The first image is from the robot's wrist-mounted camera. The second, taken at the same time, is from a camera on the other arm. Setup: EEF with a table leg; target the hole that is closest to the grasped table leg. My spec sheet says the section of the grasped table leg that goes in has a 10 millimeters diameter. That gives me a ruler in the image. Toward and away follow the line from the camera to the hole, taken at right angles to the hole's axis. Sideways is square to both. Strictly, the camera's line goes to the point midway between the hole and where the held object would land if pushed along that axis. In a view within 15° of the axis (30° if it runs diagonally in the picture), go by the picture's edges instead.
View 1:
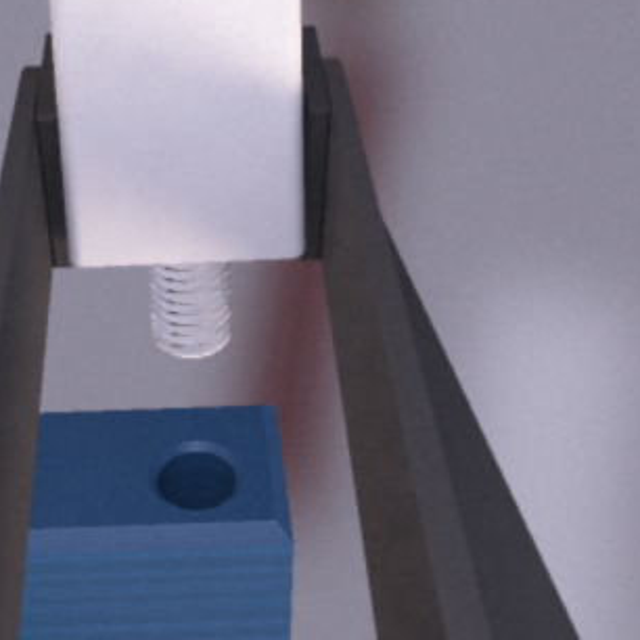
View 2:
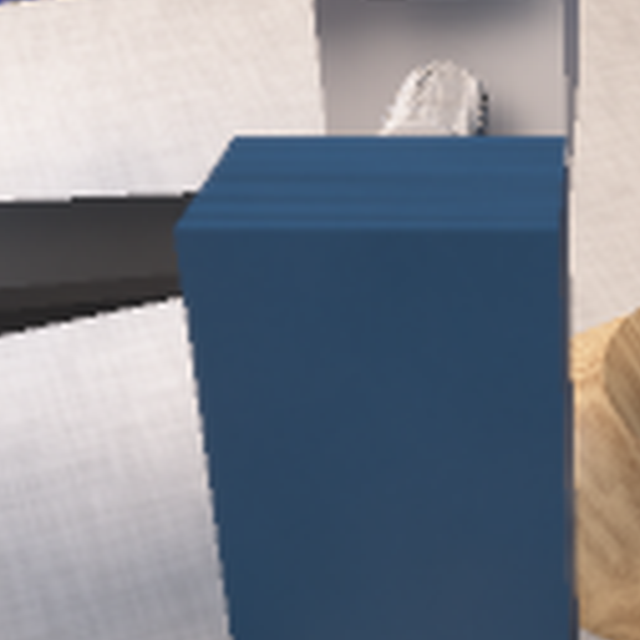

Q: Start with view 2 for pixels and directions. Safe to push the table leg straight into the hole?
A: Yes. It's lined up and straight, so guide it straight in.
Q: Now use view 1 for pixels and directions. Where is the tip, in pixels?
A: (192, 334)
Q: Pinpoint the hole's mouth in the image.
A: (196, 474)
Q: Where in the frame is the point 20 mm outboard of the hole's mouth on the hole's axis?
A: (193, 360)
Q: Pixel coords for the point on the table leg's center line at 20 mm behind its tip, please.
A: (185, 199)
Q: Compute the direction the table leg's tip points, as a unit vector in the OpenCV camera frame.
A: [0.04, 0.87, 0.48]
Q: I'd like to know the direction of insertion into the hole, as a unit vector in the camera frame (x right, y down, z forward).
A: [0.02, 0.86, 0.50]
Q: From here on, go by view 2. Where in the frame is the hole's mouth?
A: (385, 265)
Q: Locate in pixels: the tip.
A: (419, 167)
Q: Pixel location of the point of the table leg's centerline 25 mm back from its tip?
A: (450, 91)
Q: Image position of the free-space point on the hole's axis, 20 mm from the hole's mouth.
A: (412, 180)
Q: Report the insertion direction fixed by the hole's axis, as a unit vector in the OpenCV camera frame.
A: [0.03, 0.44, -0.90]
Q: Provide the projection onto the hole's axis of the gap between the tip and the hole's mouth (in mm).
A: 23.9 mm
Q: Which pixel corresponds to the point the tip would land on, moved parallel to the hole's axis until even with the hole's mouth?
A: (387, 267)
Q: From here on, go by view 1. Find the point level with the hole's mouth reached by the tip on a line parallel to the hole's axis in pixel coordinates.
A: (195, 473)
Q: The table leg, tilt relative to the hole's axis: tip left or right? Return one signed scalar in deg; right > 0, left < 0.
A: 1
